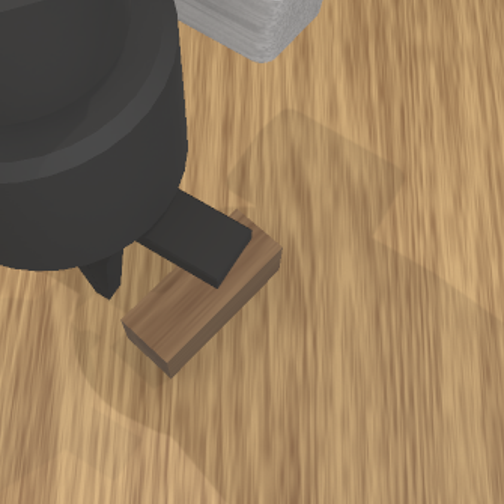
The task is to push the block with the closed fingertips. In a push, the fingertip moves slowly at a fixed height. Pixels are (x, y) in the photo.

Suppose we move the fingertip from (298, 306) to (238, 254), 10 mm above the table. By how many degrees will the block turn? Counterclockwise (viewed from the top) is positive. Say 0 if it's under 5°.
27
